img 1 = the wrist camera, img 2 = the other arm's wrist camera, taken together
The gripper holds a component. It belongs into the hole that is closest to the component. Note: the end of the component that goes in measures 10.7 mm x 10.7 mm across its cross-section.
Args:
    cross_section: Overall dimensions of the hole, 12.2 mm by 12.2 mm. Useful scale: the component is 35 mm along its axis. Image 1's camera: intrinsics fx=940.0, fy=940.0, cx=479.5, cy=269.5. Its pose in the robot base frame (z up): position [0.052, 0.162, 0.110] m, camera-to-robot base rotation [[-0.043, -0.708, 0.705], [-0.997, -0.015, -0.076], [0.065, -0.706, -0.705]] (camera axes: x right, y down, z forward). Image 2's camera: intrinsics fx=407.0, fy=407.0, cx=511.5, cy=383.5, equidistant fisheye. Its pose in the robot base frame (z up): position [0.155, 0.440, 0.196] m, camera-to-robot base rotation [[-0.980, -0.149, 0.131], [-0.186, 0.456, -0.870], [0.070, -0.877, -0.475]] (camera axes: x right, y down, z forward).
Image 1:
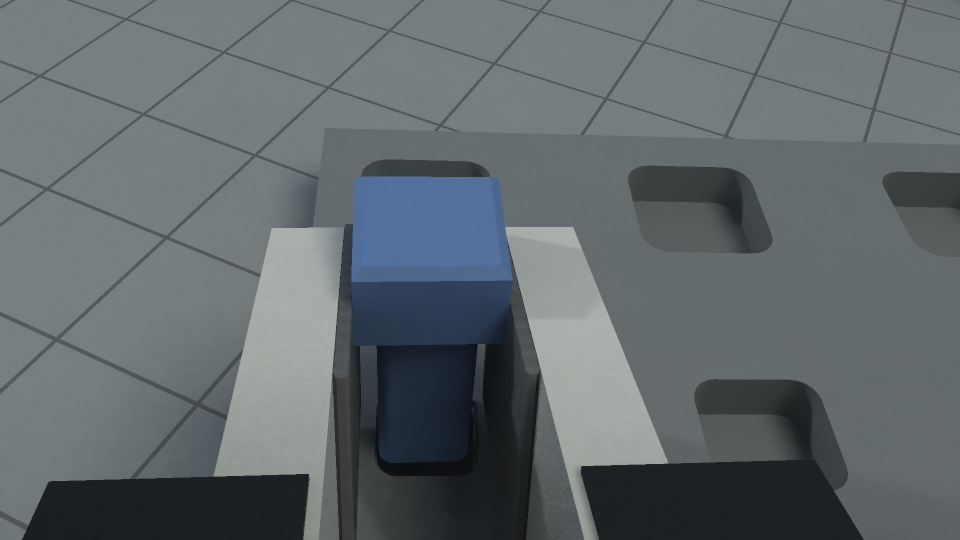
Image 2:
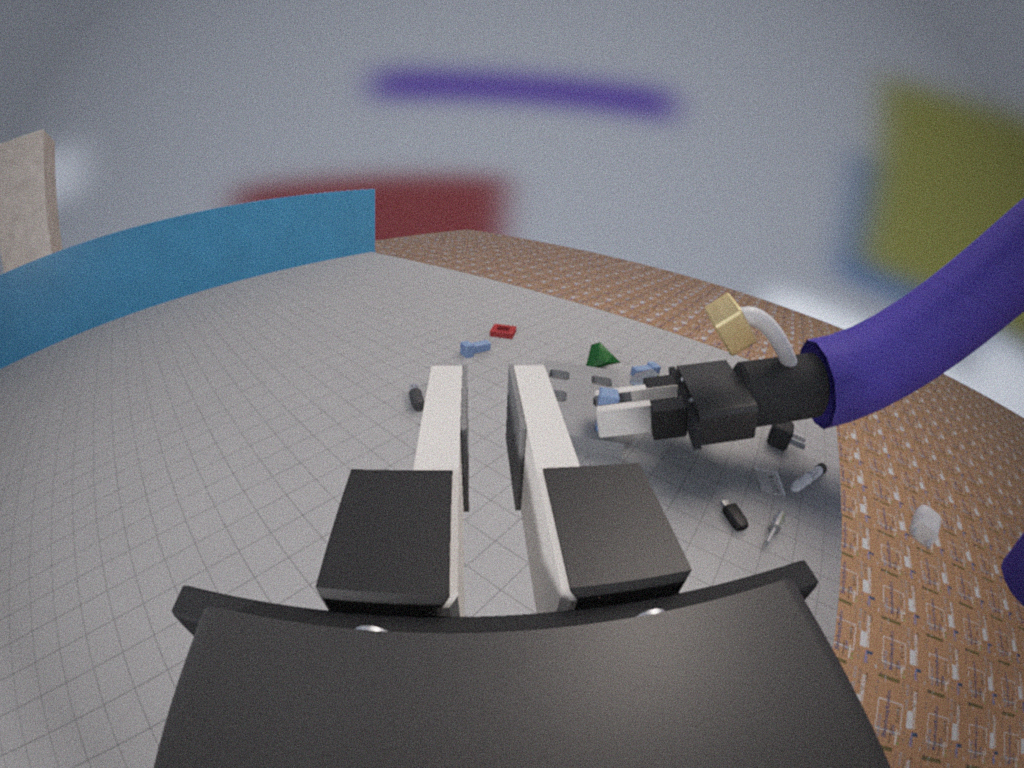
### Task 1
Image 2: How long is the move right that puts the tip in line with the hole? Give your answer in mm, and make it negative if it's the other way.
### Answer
0.5
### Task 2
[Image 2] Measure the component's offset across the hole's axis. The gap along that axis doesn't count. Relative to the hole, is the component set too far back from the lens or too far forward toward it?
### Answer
Too far forward toward the lens, 0.7 mm.
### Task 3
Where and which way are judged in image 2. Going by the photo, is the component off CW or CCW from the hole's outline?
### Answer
It's off 2° CCW.
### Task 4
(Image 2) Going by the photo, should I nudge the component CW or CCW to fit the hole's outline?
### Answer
Nudge it 2° CW.
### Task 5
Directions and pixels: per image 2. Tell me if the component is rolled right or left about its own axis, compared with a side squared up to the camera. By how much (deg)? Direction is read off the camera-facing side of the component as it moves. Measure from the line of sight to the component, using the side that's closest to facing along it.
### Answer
Unclear from this view: probably between 5 degrees left and 28 degrees right. I'd look again from closer, or from another side.
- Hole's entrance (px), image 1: (427, 431)
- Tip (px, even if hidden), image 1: (422, 427)
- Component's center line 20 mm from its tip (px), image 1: (426, 318)
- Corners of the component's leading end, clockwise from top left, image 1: (382, 396), (459, 394), (464, 459), (382, 462)
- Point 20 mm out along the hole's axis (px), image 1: (432, 323)
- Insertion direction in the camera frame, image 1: [-0.06, 0.71, 0.70]
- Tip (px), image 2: (601, 428)
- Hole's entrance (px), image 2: (602, 428)
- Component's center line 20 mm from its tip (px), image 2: (606, 407)
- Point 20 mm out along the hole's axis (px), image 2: (606, 407)
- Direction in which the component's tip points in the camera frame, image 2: [-0.07, 0.88, 0.47]
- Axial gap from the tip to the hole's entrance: 0.1 mm
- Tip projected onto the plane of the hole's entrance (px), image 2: (601, 428)
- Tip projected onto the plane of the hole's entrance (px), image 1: (422, 428)
